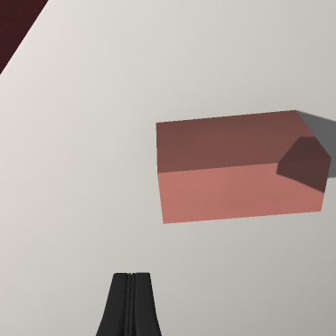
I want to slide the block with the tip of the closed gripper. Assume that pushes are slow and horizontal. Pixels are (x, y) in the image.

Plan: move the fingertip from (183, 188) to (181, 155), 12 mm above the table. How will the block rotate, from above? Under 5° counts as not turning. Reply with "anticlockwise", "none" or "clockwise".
clockwise

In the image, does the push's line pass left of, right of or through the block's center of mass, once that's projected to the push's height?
Left of it

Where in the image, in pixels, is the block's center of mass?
(232, 163)

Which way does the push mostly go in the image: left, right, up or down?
up
